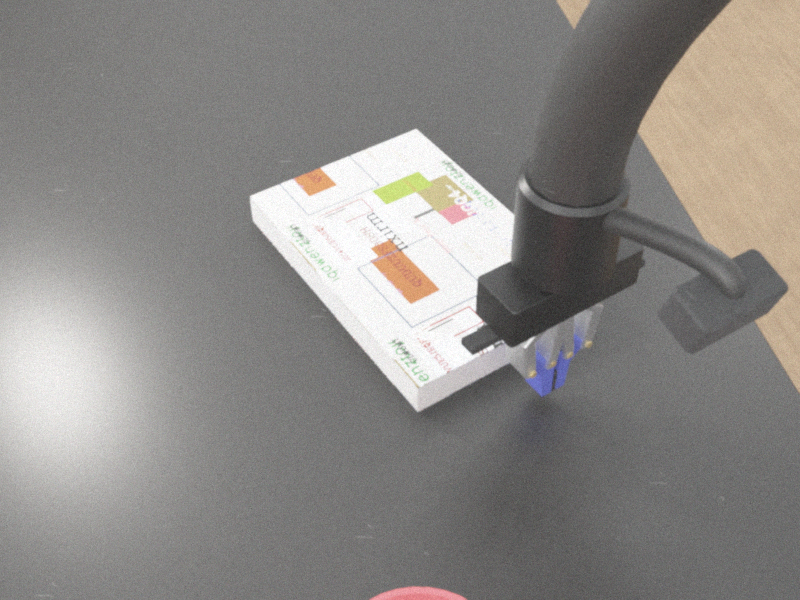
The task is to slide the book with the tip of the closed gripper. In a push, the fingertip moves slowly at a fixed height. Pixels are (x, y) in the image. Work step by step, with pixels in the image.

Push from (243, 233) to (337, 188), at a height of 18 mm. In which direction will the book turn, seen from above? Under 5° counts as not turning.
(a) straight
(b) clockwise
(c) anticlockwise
Center of mass: (416, 254)
Looking along the push, its line passes 89 mm left of the center of mass.
Pushing on the left turns it clockwise.
Answer: b
